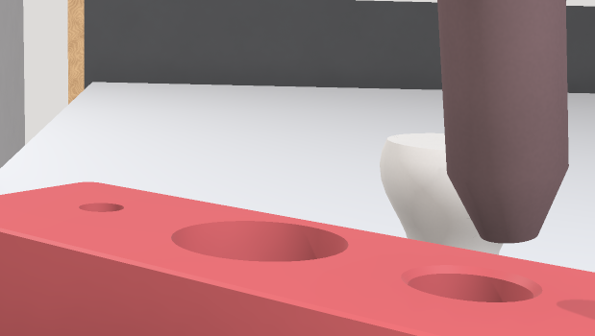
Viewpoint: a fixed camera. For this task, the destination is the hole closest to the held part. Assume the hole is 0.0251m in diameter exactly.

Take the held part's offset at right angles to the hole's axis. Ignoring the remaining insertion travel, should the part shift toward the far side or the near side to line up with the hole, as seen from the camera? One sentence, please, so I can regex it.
It should shift toward the far side.

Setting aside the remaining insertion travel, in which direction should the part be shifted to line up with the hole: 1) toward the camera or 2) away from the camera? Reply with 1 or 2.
2

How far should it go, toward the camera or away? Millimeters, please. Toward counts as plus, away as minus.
-4.0 mm

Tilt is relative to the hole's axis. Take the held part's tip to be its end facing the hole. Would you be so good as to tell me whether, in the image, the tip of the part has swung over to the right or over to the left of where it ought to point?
It has swung 7° over to the right.

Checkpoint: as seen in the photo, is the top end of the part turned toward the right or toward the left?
left

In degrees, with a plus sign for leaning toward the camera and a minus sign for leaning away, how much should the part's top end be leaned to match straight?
-6°

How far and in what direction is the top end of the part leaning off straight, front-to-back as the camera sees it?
6° toward the camera

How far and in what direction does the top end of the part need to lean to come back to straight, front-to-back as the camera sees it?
6° away from the camera

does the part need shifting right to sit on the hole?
no
